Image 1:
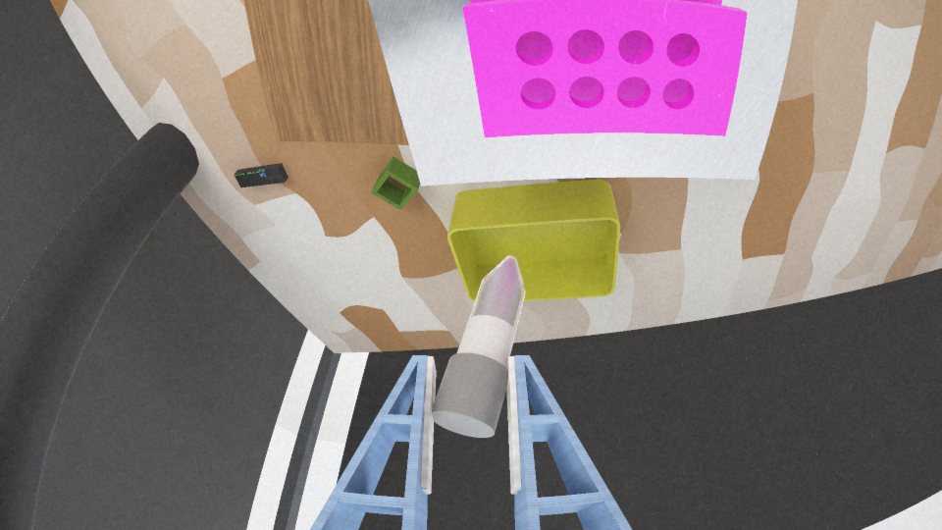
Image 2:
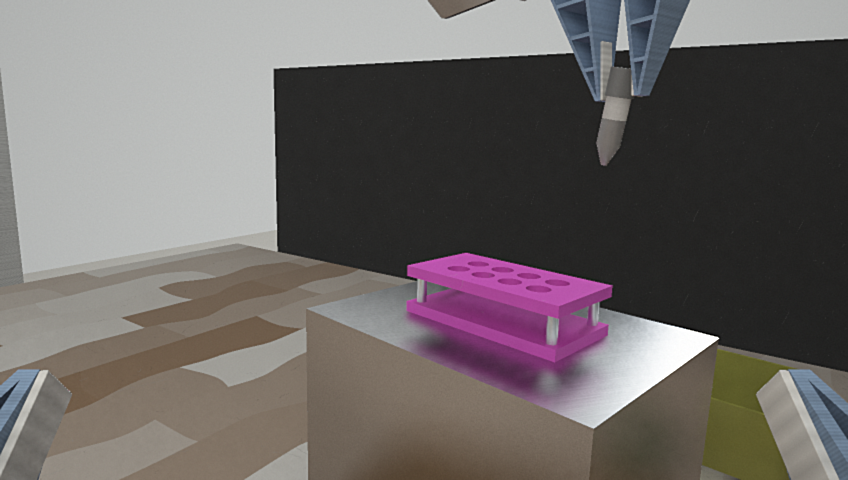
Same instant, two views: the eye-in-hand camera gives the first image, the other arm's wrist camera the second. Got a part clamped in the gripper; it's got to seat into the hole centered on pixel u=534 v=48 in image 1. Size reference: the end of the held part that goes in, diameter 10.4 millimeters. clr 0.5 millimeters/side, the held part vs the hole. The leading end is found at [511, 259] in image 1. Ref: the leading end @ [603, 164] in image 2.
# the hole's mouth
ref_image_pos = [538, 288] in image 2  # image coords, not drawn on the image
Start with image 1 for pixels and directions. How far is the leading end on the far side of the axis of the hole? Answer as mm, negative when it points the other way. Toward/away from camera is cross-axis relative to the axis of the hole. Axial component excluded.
34.3
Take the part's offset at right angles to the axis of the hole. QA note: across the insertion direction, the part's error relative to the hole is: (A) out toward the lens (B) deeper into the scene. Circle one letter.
B
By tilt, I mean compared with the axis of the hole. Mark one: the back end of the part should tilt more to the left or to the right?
right
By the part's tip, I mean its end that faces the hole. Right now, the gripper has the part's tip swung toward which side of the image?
Right
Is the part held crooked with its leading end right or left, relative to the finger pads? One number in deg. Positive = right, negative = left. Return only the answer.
16
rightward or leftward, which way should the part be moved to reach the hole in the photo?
rightward
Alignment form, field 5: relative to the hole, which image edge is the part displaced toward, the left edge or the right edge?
Left edge
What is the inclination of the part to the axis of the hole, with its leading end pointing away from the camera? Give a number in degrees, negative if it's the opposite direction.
1
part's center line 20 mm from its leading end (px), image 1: [492, 326]
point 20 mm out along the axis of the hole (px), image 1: [536, 71]
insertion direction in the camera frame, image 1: [0.11, -0.75, 0.65]
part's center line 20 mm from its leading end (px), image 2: [613, 121]
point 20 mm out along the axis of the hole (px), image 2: [541, 245]
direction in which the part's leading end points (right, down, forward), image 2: [-0.12, 0.94, 0.32]
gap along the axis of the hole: 54.7 mm
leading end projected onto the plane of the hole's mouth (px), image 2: [593, 279]
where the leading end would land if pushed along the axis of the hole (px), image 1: [516, 142]
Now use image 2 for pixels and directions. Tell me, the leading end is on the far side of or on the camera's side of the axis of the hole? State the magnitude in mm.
25.2 mm to the far side
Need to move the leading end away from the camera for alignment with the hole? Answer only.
no
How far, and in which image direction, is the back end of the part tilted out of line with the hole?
7° to the right
